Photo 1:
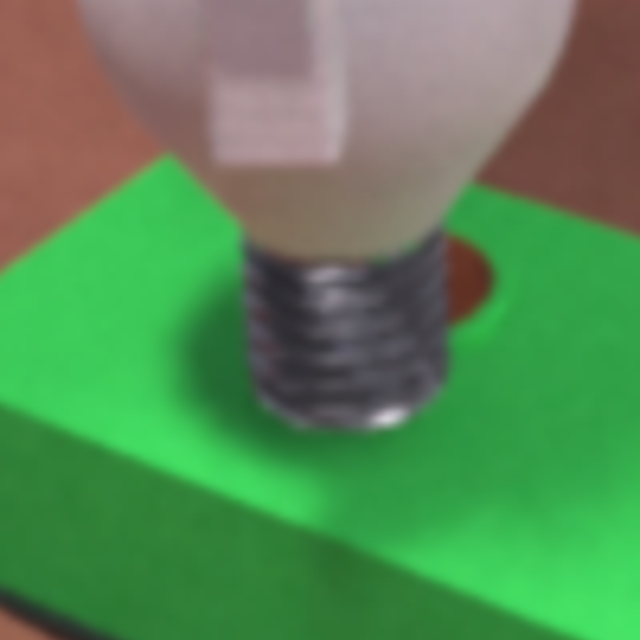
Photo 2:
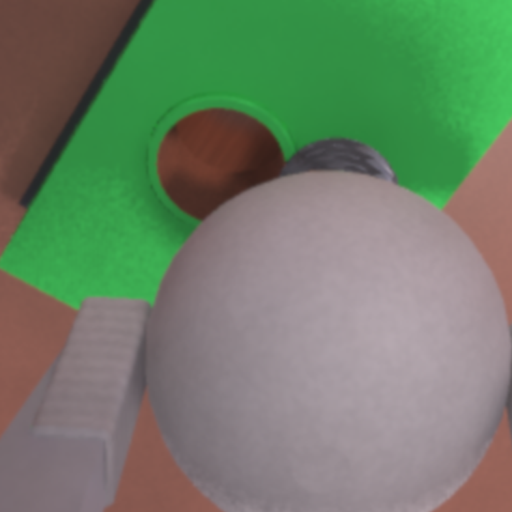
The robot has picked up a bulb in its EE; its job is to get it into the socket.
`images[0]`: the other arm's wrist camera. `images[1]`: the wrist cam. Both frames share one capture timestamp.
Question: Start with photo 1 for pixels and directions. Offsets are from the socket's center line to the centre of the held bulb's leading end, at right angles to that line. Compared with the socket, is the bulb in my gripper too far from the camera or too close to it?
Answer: It's too close to the camera.
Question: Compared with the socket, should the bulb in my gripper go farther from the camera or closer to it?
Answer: It should go farther from the camera.
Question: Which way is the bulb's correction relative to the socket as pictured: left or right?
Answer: Right
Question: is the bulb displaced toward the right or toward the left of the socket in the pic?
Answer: toward the left
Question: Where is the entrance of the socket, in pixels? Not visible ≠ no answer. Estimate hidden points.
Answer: (393, 281)
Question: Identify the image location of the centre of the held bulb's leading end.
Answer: (350, 377)
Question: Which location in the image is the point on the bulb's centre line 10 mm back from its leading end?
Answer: (344, 275)
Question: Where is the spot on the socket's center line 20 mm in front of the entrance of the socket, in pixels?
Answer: (381, 80)
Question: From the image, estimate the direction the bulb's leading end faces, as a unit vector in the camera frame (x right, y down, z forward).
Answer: [0.03, 0.89, 0.45]
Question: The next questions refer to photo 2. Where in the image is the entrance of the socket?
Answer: (221, 167)
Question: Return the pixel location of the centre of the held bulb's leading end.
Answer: (337, 190)
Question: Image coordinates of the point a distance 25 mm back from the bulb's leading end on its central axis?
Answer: (332, 284)
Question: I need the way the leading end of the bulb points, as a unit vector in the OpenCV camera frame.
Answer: [0.03, -0.40, 0.92]
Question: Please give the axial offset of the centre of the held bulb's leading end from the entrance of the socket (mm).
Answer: 1
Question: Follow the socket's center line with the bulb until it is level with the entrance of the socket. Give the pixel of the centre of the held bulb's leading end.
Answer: (337, 186)
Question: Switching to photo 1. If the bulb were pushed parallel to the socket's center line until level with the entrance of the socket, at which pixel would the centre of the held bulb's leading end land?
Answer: (351, 390)
